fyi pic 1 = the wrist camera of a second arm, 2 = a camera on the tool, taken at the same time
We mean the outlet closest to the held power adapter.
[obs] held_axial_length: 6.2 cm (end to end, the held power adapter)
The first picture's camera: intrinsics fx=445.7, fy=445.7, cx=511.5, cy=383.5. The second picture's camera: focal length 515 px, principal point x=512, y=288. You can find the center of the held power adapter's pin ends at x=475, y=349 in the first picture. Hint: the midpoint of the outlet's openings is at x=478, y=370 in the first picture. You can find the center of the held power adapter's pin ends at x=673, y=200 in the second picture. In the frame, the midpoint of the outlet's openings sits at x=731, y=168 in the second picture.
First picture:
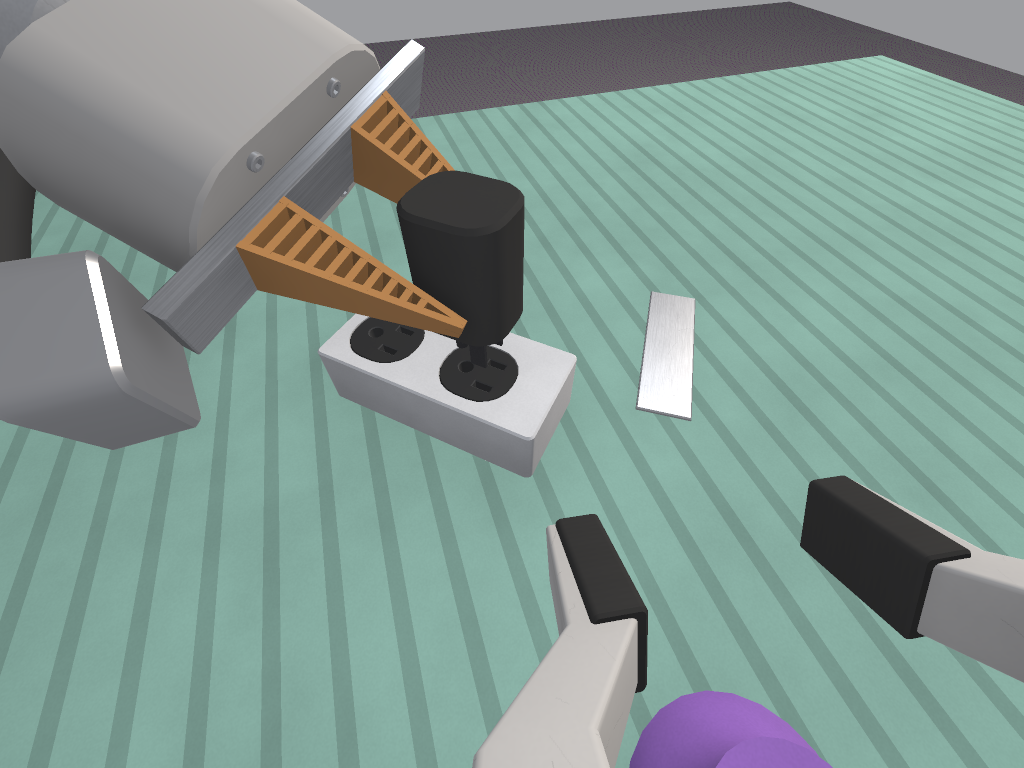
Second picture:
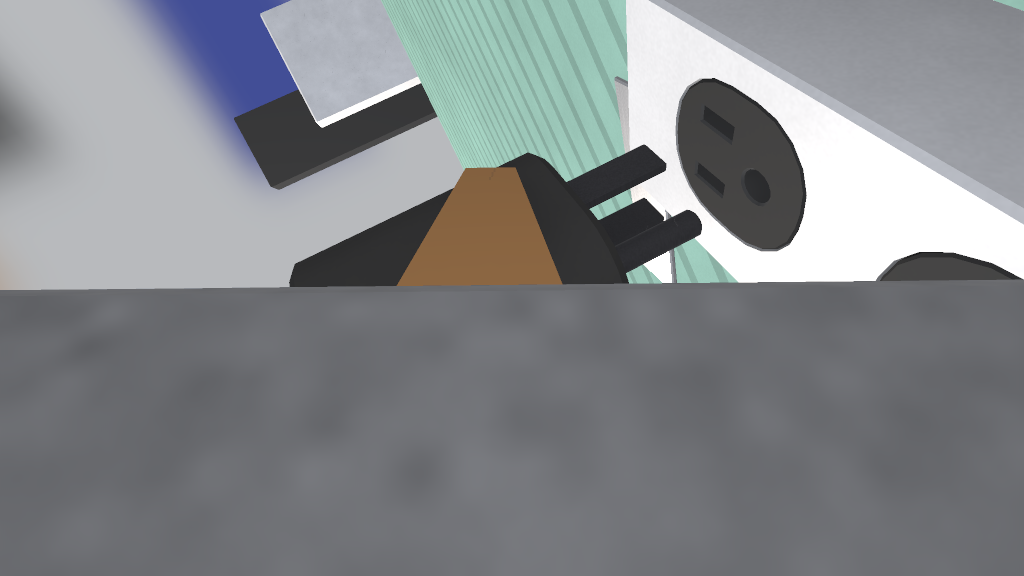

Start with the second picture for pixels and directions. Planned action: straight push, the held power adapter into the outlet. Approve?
Yes. It's lined up and straight, so guide it straight in.
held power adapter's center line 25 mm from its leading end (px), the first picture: x=470, y=299
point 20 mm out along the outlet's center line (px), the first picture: x=475, y=335
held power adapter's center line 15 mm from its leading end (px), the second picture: x=597, y=239
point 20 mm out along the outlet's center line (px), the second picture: x=632, y=218
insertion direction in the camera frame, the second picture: [0.89, -0.45, 0.10]
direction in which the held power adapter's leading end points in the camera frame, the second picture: [0.89, -0.45, 0.10]
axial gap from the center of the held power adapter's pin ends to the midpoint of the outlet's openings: 12.2 mm
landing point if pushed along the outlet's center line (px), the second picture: x=733, y=170
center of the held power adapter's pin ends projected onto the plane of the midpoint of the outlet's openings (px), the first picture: x=477, y=370
